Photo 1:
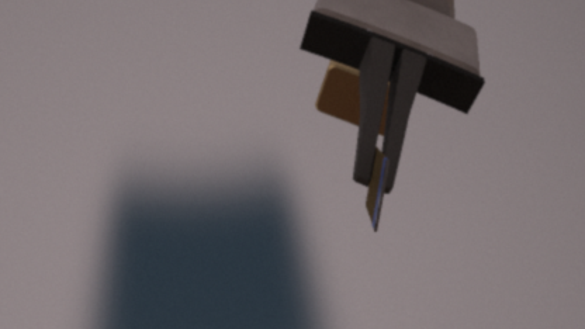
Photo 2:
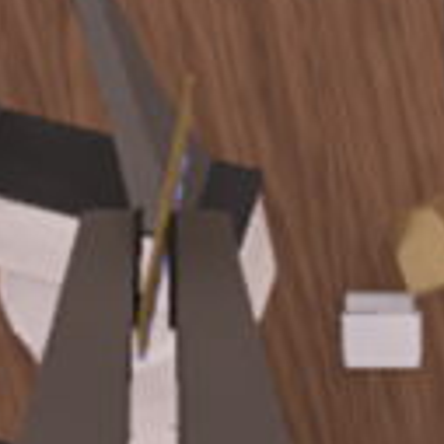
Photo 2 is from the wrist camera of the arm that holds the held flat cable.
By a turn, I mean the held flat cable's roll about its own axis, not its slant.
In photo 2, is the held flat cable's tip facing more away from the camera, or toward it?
Away
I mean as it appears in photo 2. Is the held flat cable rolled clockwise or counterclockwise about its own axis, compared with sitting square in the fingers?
Clockwise
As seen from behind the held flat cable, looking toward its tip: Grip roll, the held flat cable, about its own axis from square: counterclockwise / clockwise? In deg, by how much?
Clockwise, 11°
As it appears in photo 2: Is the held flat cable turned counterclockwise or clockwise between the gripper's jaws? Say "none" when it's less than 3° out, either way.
Clockwise
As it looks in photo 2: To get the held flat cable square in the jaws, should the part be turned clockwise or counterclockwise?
Counterclockwise
